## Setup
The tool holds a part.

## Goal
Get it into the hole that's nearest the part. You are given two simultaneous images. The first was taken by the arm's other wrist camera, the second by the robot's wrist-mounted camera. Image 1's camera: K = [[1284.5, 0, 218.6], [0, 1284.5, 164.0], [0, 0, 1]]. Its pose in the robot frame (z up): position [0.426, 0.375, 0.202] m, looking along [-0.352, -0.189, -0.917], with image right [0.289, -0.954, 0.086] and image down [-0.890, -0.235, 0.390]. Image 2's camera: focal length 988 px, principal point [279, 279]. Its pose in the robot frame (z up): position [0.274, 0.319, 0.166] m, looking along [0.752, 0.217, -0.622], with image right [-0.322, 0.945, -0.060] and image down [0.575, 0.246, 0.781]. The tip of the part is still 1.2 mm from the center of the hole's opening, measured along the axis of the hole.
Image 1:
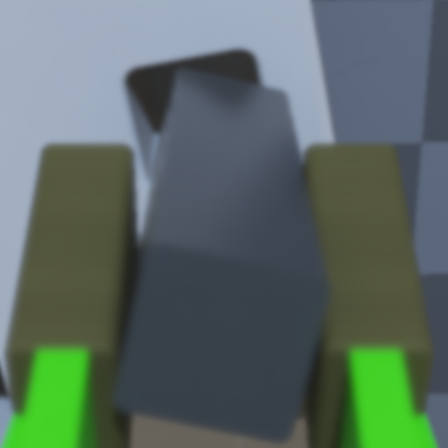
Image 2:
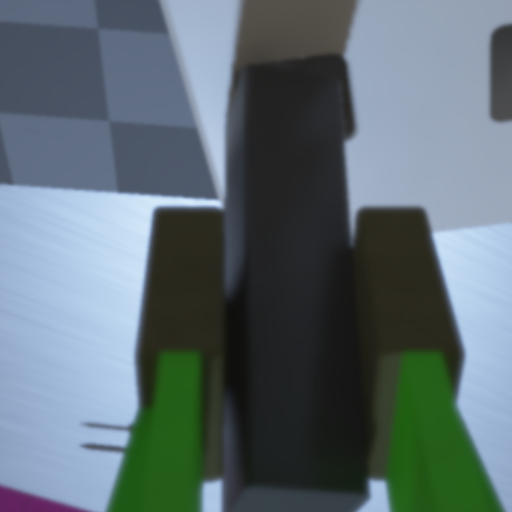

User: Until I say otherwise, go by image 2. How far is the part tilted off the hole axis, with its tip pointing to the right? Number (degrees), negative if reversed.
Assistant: 0.9
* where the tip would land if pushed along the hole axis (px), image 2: [281, 99]
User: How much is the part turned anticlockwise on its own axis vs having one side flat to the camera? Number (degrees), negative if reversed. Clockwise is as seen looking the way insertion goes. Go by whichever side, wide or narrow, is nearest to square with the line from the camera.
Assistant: -16.2
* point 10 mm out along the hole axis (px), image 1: [198, 153]
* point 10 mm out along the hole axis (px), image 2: [300, 150]
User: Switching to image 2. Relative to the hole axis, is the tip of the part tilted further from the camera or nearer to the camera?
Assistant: nearer
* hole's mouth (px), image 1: [200, 122]
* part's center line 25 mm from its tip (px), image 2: [285, 240]
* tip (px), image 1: [220, 134]
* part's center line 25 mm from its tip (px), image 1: [220, 195]
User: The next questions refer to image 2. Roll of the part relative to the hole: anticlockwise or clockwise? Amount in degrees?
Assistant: 23.8 degrees clockwise
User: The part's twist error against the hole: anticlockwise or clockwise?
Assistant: The twist error is clockwise.
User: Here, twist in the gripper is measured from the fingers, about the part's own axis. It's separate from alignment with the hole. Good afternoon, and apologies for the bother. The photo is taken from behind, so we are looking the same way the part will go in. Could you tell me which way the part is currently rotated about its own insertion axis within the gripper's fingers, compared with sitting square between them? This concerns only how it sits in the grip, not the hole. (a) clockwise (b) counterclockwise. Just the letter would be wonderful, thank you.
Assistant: a
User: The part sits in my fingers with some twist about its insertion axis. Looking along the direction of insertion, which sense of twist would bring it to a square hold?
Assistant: Counterclockwise
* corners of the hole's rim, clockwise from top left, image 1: [120, 72], [253, 48], [277, 170], [149, 192]
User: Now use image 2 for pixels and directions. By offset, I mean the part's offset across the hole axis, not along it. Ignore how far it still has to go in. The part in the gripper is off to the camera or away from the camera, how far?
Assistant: To the camera, 1.4 mm.
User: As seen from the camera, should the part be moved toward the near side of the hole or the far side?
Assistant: far
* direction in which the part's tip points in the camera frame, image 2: [-0.02, -0.85, 0.53]
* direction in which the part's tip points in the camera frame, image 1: [0.00, -0.28, 0.96]
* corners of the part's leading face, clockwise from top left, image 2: [245, 62], [342, 79], [313, 142], [223, 128]
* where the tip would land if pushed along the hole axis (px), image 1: [220, 131]
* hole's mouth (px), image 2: [297, 105]
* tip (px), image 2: [281, 104]
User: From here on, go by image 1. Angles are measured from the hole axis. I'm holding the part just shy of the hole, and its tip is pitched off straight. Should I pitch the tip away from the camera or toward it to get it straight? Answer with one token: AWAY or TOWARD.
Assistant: TOWARD
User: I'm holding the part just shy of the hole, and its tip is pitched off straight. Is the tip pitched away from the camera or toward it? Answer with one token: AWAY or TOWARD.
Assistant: AWAY
